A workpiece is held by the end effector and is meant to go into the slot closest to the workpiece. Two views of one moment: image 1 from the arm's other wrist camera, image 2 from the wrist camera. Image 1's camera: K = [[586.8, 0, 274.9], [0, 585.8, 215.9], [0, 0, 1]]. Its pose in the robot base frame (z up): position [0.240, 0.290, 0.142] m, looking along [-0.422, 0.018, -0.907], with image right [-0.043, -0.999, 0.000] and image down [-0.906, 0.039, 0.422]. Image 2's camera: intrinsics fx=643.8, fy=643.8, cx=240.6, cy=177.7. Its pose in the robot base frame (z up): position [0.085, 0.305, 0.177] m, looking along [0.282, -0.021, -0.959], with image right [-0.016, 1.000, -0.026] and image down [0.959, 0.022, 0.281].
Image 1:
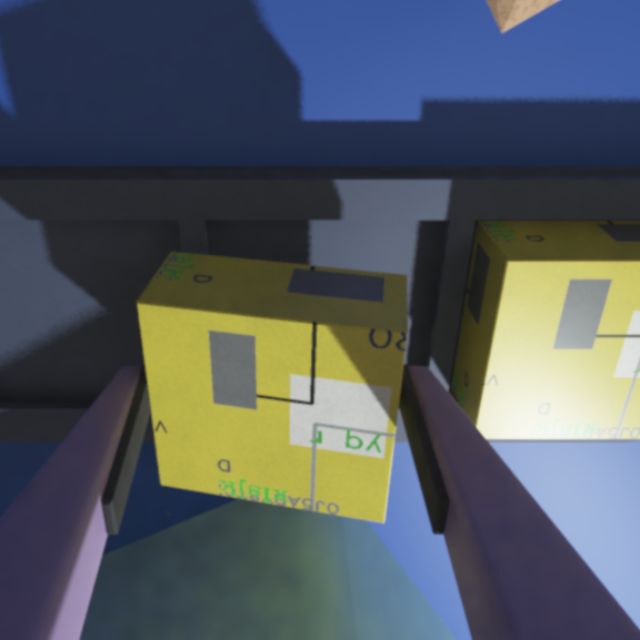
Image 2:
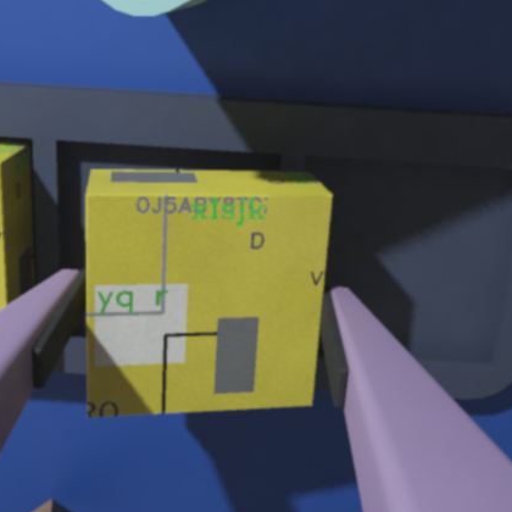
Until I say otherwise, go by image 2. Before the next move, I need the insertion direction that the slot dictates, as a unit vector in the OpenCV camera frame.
[0.03, -0.28, 0.96]
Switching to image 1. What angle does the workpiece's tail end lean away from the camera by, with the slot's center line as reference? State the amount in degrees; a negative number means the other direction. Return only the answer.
0.7
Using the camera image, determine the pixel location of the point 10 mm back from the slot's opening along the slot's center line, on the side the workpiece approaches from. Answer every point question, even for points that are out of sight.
(326, 346)
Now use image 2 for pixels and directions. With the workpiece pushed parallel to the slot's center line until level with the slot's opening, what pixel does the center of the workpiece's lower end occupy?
(202, 251)
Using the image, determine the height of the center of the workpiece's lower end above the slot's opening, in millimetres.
12
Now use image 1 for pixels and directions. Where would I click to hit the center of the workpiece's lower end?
(284, 355)
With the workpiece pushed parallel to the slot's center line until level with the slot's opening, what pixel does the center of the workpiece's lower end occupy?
(284, 324)
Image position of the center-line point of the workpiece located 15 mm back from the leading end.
(272, 401)
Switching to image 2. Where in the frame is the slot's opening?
(165, 251)
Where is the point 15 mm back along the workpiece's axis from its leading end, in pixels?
(205, 298)
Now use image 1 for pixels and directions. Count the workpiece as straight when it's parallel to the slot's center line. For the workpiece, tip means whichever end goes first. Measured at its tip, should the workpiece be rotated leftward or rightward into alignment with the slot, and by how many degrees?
Leftward, 11.2°
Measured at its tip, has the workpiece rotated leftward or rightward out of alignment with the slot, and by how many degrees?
Rightward, 11.2°
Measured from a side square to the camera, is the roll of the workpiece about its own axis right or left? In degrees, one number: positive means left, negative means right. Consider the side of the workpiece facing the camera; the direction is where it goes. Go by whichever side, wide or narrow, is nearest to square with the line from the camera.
11.8
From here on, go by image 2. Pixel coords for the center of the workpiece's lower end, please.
(198, 271)
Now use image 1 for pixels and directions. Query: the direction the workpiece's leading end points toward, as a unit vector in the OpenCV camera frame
[0.19, -0.44, 0.88]
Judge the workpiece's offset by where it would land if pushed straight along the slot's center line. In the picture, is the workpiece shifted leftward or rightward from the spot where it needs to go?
It's shifted leftward.
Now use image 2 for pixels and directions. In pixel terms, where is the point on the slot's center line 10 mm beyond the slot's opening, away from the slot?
(160, 267)
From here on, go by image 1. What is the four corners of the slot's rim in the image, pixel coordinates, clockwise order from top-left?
(204, 220), (449, 220), (423, 408), (215, 408)
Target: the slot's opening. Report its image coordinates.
(322, 322)
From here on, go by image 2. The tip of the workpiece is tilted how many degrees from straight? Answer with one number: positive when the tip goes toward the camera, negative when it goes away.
-4.1°
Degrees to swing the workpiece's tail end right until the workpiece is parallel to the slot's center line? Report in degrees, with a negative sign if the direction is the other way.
-10.5
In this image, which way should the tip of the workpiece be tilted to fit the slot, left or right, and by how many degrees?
Right, 10.5 degrees
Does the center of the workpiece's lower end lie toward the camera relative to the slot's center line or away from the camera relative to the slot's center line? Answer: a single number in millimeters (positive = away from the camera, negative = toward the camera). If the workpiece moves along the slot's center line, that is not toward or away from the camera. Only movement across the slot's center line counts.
-3
